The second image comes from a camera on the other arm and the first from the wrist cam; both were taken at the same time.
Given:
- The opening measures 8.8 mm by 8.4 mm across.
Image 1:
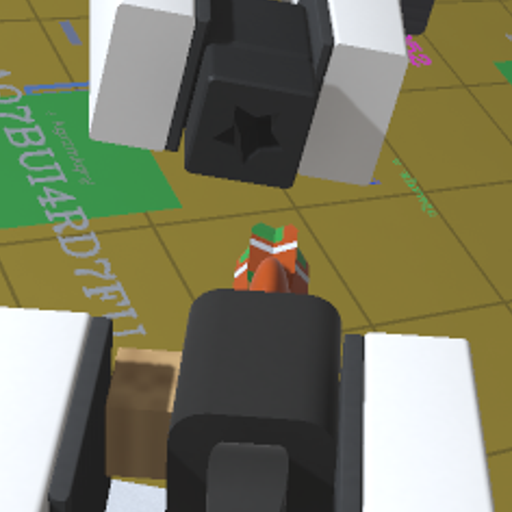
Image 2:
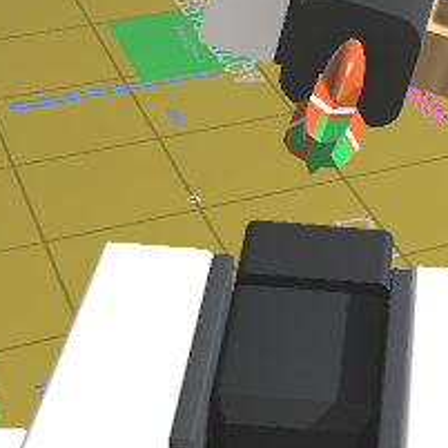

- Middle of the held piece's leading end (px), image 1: [275, 240]
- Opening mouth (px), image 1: [250, 135]
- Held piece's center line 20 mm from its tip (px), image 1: [262, 362]
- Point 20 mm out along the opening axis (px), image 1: [257, 235]
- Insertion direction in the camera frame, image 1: [-0.08, -0.46, 0.88]
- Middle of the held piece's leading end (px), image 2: [316, 154]
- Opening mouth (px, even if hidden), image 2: [316, 282]
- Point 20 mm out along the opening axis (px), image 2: [335, 156]
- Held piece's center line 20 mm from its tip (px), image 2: [351, 57]
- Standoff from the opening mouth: 20.3 mm
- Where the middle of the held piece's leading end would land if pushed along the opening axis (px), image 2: [295, 281]
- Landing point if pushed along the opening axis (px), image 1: [266, 138]

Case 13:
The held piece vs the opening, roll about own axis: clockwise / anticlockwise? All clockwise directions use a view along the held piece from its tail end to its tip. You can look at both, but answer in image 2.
Anticlockwise

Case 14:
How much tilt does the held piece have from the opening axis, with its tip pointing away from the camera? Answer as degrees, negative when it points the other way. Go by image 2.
0

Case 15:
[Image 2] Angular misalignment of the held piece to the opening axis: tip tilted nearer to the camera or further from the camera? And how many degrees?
0 degrees

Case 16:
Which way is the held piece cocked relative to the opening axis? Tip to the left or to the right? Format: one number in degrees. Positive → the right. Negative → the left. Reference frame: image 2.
-6

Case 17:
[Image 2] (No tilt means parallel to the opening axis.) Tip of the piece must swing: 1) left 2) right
2

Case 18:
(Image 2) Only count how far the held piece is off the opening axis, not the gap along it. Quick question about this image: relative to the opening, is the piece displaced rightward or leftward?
It's displaced leftward.

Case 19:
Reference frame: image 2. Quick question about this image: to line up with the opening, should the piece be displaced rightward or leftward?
It should be displaced rightward.

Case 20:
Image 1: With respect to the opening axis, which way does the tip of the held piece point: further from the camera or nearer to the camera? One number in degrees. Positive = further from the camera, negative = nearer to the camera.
1
